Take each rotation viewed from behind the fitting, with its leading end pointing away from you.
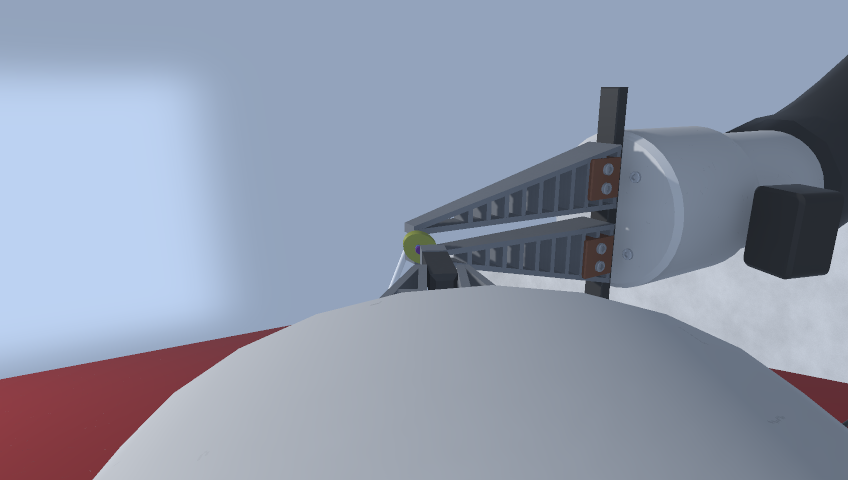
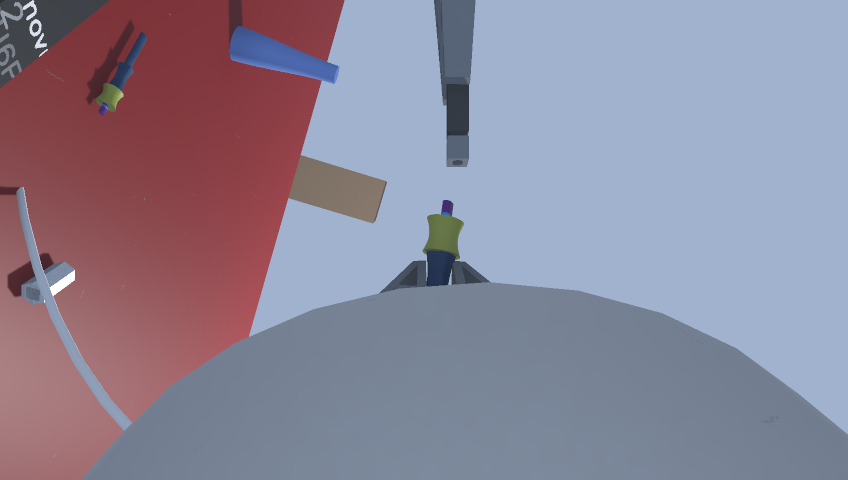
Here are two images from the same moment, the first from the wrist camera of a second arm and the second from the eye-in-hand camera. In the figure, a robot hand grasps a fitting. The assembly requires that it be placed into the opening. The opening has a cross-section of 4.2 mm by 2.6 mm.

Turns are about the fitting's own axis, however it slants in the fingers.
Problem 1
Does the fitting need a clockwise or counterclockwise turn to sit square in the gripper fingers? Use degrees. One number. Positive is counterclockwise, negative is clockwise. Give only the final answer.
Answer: -27
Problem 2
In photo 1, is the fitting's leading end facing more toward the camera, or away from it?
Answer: toward
